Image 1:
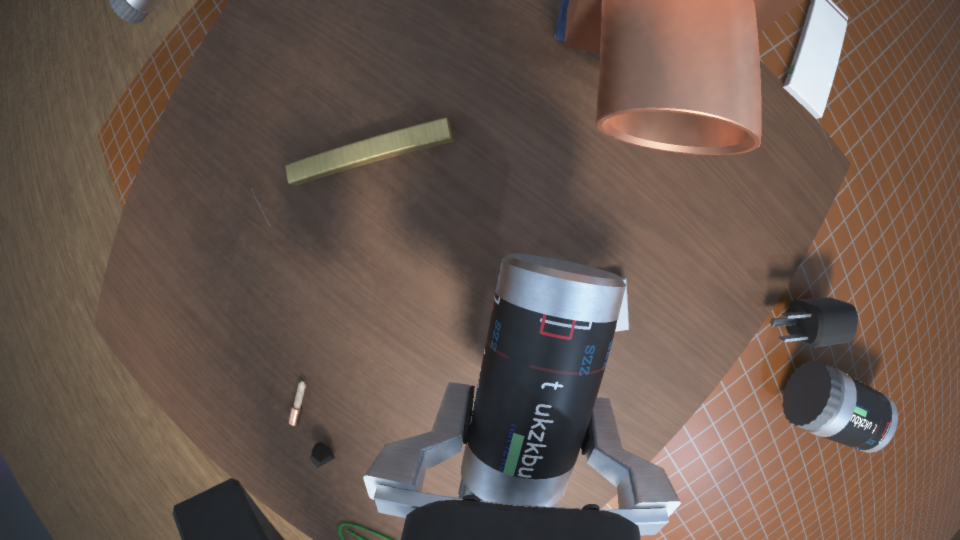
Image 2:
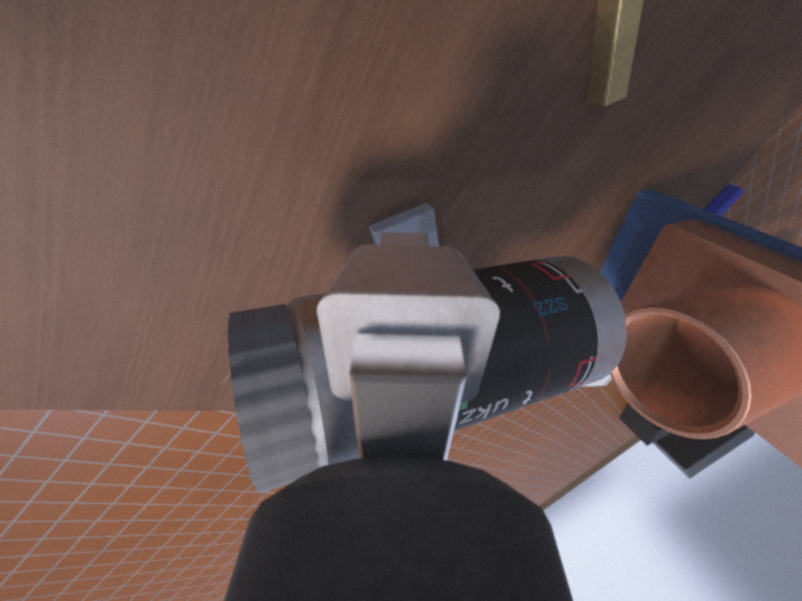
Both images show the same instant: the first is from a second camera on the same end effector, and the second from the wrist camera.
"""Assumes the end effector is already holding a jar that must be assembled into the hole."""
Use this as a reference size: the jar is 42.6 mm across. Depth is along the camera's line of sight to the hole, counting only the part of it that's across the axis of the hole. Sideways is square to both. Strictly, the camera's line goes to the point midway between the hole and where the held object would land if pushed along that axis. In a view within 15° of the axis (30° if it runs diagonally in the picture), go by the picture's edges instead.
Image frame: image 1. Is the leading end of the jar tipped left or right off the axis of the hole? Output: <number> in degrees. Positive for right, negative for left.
3.9
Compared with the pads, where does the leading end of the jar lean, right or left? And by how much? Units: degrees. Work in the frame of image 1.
right, 4.1°
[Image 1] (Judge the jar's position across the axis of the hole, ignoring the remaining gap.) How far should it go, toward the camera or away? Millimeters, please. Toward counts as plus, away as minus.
+8.2 mm
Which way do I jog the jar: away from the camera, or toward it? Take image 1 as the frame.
toward
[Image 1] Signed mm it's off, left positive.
32.0 mm
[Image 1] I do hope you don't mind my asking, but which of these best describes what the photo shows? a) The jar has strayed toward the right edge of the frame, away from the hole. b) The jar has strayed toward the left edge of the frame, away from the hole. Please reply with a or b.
b
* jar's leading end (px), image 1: [565, 265]
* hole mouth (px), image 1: [678, 135]
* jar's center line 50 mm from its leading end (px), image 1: [534, 400]
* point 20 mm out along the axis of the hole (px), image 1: [673, 199]
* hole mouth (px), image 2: [663, 371]
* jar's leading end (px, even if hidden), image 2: [568, 318]
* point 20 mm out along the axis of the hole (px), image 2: [627, 386]
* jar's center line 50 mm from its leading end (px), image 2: [435, 351]
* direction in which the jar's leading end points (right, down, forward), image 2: [0.92, -0.17, 0.35]
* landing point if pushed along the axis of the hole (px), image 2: [662, 289]
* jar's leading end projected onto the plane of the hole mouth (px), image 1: [580, 130]
